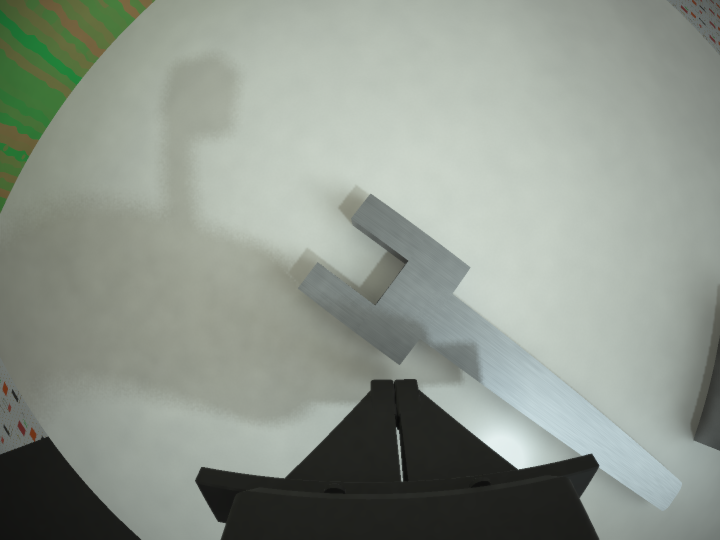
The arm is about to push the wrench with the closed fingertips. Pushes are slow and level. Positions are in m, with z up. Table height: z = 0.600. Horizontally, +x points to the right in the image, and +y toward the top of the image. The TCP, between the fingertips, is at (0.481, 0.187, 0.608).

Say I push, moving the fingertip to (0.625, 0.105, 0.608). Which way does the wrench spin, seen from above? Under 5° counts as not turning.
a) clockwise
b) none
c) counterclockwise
b

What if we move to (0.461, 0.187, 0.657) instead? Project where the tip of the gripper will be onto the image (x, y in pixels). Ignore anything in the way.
(325, 435)

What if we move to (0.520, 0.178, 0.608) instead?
(488, 405)
